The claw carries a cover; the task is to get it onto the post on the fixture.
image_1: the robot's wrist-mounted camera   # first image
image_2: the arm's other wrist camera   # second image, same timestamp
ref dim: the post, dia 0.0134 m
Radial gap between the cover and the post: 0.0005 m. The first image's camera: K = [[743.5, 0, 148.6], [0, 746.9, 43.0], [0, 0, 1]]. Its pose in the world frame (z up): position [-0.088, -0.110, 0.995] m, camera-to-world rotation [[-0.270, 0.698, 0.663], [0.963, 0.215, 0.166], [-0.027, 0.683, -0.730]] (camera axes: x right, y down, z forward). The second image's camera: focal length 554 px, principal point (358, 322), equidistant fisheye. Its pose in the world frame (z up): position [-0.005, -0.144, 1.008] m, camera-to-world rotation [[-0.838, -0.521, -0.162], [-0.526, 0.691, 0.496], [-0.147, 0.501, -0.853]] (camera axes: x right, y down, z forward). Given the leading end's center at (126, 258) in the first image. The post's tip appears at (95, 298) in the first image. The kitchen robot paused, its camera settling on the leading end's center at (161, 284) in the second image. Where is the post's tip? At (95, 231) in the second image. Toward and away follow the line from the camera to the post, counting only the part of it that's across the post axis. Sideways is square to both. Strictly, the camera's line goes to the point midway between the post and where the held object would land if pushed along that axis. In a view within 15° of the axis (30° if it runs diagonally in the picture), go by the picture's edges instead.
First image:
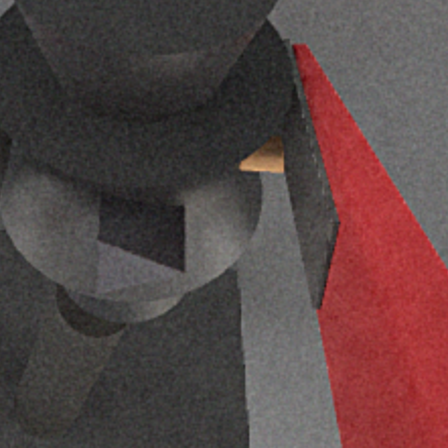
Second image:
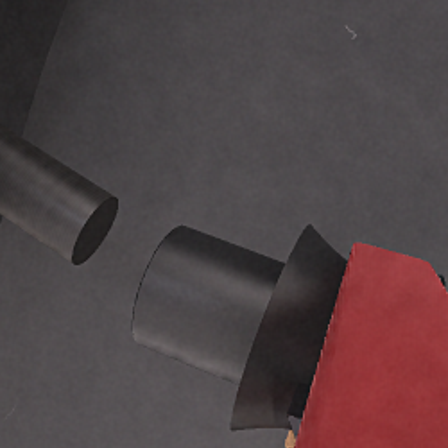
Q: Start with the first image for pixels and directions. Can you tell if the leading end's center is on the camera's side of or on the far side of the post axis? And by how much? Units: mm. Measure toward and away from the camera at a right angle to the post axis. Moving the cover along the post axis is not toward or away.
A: 0 mm
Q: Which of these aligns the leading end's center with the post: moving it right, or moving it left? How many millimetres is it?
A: 2 mm left
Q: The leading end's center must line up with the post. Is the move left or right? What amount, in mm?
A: 2 mm left
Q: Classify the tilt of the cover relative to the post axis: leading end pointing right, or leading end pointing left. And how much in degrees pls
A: 12° right
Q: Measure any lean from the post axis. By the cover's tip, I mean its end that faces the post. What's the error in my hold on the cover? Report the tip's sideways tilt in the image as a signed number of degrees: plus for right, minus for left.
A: 12°
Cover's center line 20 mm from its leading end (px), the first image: (131, 178)
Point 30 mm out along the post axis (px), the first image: (143, 196)
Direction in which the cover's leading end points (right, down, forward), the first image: [-0.05, 0.73, 0.68]
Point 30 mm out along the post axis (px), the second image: (242, 324)
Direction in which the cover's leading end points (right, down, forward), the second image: [-0.93, -0.36, -0.05]
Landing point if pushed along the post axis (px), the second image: (91, 239)
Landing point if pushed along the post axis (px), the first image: (104, 303)
